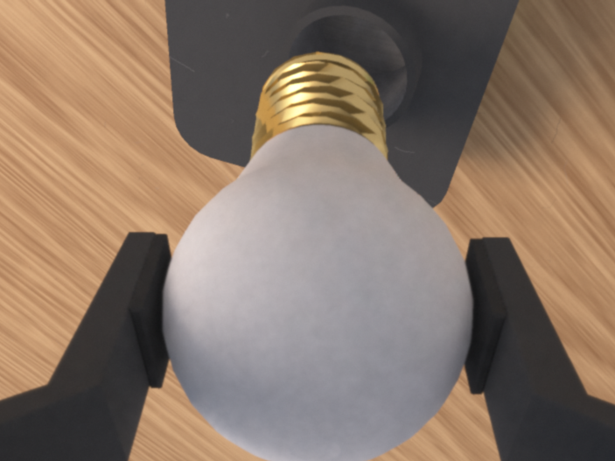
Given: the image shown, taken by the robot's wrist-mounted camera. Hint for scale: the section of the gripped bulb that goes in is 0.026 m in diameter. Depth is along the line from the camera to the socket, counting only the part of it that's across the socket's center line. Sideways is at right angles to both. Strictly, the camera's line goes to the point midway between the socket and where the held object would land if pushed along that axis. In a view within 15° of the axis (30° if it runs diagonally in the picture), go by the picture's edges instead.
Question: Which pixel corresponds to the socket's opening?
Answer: x=345, y=76

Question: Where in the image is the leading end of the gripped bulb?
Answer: x=320, y=107

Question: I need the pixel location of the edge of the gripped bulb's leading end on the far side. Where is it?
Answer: x=299, y=150

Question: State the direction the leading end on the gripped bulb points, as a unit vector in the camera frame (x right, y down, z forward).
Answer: [0.02, -0.73, 0.68]

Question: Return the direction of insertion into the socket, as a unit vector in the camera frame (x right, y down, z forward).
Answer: [0.29, -0.70, 0.65]

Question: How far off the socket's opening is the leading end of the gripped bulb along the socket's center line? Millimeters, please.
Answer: 10.0 mm

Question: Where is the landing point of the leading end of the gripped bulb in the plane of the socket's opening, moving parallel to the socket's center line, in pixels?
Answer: x=332, y=83

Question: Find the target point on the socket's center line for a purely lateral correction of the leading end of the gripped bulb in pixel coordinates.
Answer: x=333, y=100

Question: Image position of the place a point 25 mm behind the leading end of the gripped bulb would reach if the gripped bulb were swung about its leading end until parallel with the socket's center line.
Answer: x=281, y=180

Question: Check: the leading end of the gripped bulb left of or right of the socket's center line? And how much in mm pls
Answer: left, 1.8 mm

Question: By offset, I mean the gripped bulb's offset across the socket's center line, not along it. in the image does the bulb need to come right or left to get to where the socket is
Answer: right

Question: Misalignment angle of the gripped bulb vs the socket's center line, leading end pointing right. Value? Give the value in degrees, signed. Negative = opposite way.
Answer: -14

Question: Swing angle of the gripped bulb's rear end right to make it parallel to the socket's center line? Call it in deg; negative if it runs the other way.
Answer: -14

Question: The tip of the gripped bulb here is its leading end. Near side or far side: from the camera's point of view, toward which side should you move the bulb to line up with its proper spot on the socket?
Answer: Near side

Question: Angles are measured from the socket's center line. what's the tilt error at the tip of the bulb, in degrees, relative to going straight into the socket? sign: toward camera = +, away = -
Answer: -6°
